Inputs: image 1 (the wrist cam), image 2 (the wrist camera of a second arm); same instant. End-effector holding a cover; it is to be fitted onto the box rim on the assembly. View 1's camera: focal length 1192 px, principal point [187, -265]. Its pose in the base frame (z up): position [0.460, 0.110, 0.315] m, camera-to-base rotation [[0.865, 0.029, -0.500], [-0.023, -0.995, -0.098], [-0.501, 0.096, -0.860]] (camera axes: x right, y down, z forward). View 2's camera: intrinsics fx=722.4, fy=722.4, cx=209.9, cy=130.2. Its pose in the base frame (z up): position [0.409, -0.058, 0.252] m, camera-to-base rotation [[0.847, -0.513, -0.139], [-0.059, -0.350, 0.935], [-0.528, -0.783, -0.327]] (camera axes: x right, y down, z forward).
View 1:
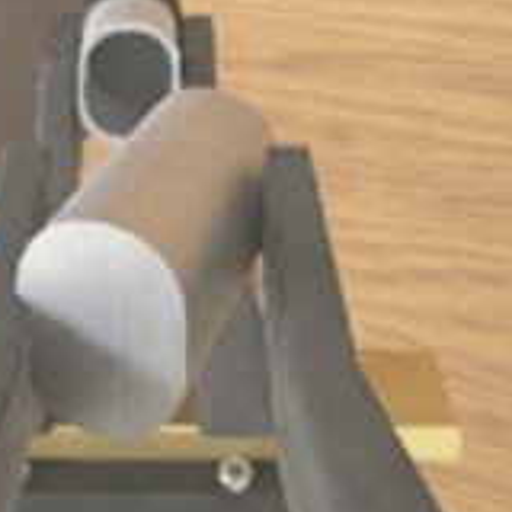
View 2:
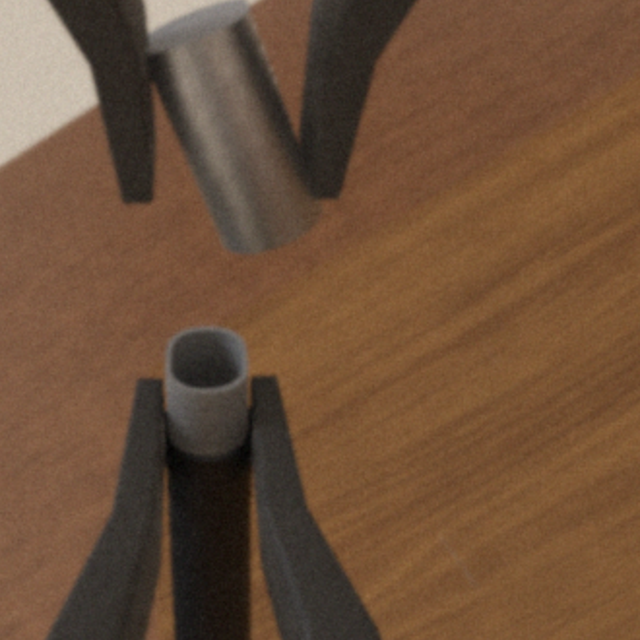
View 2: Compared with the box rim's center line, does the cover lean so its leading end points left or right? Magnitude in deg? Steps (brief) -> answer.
Leading end at [270, 217]
30 mm back along its center line: [202, 47]
If it were straight, that would be at [272, 33]
The difference has a component of 70.1 px left
At about 6.83 px/mm, that's 70.1 / 6.83 = 10.3 mm
Its back end leans asin(10.3 / 30) = 20° that way, so its leading end points right
Answer: 20° right

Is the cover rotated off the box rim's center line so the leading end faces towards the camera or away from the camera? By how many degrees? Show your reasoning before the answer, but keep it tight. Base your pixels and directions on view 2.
If it were straight, the cover would be seen about 63° from end-on
It's seen about 62° from end-on
Its back end leans 63 - 62 = 1° towards the camera, so its leading end points away from the camera
Answer: 1° away

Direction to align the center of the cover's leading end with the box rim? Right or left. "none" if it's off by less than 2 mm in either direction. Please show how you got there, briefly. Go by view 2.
Leading end at [270, 217], box rim at [206, 357]
Gap along the axis ≈ 26.9 mm
Pushed straight on, it lands at [267, 355]
Its miss has a component of 61.4 px right
Scale that way ≈ 5.76 px/mm
Offset = 61.4 / 5.76 = 10.7 mm
Answer: Left
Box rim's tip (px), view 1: [128, 84]
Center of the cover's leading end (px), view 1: [211, 171]
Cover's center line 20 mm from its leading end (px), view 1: [151, 256]
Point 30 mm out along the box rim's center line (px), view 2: [203, 201]
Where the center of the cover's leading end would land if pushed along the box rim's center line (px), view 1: [204, 83]
